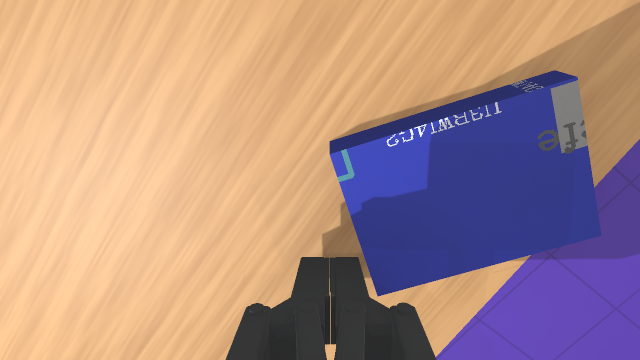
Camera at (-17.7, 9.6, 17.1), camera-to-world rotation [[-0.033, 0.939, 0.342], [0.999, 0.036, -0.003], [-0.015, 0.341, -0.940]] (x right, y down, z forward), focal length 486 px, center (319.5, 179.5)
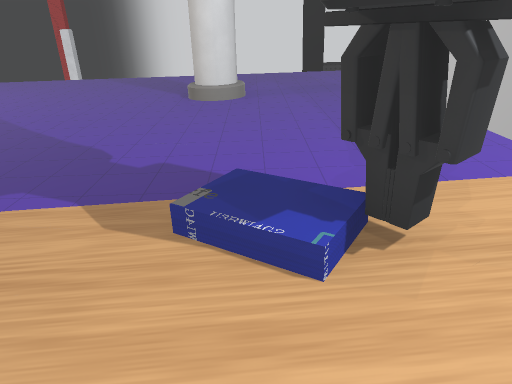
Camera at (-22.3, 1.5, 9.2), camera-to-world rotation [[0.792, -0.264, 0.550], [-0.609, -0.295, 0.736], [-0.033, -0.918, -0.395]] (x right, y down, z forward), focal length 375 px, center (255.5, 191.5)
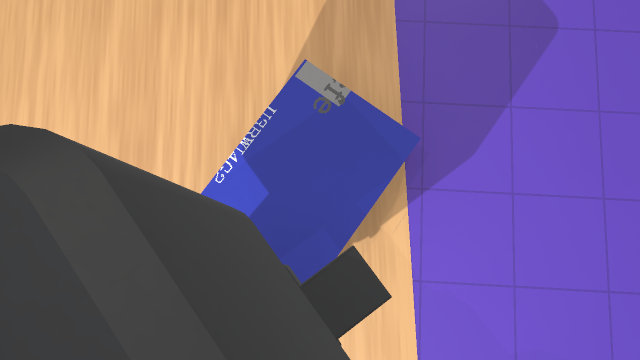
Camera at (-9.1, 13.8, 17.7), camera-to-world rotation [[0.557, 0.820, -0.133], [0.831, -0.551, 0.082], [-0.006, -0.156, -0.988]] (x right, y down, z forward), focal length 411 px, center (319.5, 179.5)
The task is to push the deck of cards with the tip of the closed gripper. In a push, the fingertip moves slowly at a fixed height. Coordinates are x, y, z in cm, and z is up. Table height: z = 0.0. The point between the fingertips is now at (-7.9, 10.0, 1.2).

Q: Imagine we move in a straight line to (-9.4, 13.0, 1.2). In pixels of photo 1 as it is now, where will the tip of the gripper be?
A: (412, 247)

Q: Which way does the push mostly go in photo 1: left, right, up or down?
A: right

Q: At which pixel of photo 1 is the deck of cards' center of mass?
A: (462, 187)

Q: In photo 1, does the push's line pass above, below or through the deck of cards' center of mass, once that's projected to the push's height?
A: Below it

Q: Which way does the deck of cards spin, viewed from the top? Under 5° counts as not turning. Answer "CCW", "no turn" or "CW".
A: CCW

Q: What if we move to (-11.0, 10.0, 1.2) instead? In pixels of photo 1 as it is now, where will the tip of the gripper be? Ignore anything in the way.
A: (333, 204)

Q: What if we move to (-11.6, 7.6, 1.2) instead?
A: (266, 185)
